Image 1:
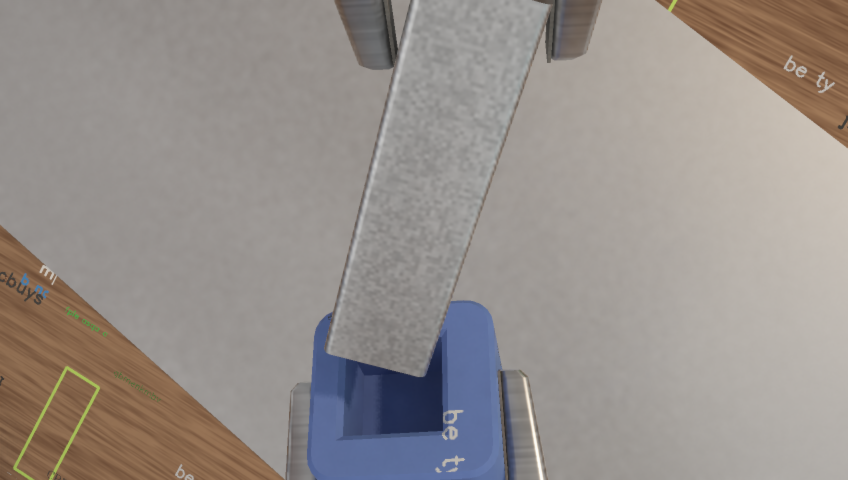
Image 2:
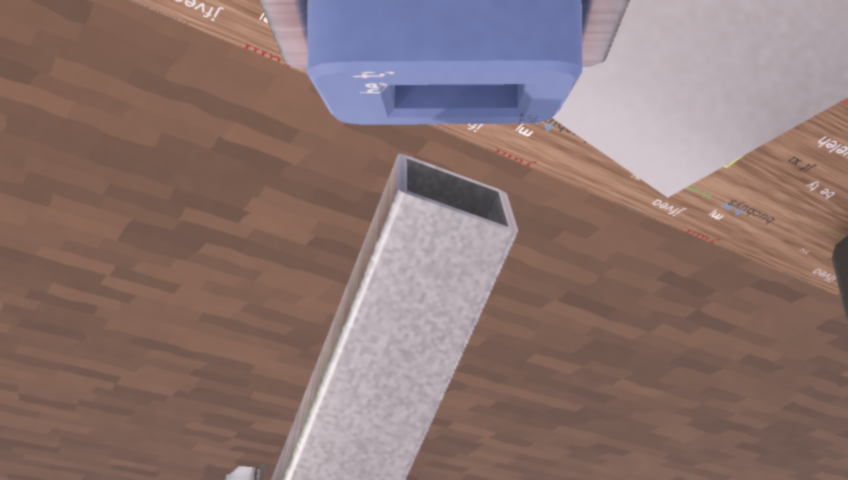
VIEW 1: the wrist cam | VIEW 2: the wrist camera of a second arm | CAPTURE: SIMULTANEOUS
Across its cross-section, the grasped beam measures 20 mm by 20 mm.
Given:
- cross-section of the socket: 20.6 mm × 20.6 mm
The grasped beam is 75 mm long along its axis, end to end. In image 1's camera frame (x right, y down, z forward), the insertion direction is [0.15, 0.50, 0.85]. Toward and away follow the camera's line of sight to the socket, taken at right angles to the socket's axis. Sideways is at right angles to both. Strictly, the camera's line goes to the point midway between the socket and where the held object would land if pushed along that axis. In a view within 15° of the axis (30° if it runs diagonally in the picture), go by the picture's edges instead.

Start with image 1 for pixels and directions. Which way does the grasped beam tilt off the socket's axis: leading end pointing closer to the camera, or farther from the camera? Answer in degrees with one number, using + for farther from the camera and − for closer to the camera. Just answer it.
-14
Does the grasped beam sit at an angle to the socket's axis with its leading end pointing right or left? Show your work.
Leading end at (381, 331)
50 mm back along its center line: (446, 111)
If it were straight, that would be at (319, 194)
The difference has a component of 156.7 px right
At about 6.28 px/mm, that's 156.7 / 6.28 = 25.0 mm
Its tail end leans asin(25.0 / 50) = 30° that way, so its leading end points left
=> Left
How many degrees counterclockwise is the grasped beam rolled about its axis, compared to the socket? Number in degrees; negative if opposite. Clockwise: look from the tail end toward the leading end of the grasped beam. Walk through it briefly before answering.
Across its leading end, its midline runs from (332, 318) to (430, 344)
Matched to the socket, that would run from (331, 323) to (430, 339)
So it's rolled about 7° clockwise
=> -7
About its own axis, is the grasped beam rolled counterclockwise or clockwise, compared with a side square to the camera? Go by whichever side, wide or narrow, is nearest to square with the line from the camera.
Counterclockwise
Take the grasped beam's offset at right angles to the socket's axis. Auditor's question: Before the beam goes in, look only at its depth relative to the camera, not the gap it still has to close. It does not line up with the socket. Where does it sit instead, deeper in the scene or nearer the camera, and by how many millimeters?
Deeper in the scene, 5.1 mm
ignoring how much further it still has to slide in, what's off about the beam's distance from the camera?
it's too far
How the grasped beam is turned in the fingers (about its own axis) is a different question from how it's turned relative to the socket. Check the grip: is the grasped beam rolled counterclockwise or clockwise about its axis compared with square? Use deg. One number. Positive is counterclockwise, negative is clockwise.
-4
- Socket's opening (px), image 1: (392, 383)
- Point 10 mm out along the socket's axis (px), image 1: (383, 364)
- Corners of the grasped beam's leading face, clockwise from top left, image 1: (341, 288), (435, 312), (425, 378), (322, 352)
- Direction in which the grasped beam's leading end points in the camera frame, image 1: [-0.24, 0.79, 0.56]
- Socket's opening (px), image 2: (456, 102)
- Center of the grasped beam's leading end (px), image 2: (455, 191)
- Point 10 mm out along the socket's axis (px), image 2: (457, 165)
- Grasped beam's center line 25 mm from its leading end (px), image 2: (401, 320)
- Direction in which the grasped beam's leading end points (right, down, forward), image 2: [0.36, -0.87, -0.34]
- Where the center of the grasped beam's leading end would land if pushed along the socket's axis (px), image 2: (455, 109)
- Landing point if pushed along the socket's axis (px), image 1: (393, 357)
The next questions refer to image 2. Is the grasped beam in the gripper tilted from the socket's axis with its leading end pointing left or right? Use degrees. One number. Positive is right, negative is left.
22
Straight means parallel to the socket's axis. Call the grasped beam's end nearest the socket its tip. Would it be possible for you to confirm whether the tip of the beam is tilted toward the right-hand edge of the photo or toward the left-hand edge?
It is tilted toward the right-hand edge.
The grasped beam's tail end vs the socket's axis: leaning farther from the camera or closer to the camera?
Farther
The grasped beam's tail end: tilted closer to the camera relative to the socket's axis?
No
